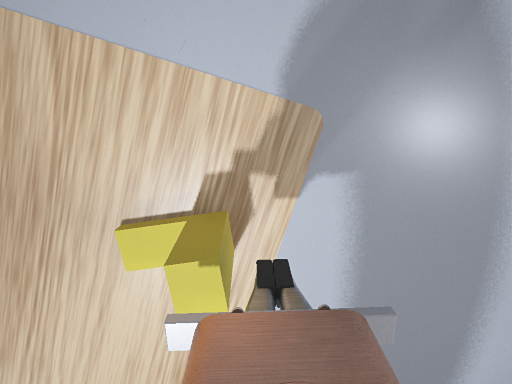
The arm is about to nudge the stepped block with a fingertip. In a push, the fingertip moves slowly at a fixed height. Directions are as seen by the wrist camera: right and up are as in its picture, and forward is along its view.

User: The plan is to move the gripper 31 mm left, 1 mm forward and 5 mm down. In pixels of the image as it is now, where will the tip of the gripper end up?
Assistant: (216, 277)

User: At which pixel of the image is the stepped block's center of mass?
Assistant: (194, 253)

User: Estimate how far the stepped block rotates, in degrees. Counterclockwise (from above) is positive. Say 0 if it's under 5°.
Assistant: 0

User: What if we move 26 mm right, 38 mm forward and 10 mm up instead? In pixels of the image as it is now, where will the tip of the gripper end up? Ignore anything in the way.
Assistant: (308, 240)

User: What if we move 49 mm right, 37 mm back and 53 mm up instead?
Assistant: (389, 167)

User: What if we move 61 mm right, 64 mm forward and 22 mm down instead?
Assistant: (349, 277)

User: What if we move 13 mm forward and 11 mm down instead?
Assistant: (271, 282)

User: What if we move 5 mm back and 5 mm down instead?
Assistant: (272, 280)

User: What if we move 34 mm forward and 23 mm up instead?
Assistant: (269, 221)

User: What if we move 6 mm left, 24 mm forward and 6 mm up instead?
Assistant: (260, 249)

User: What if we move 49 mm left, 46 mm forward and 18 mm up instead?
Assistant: (198, 226)
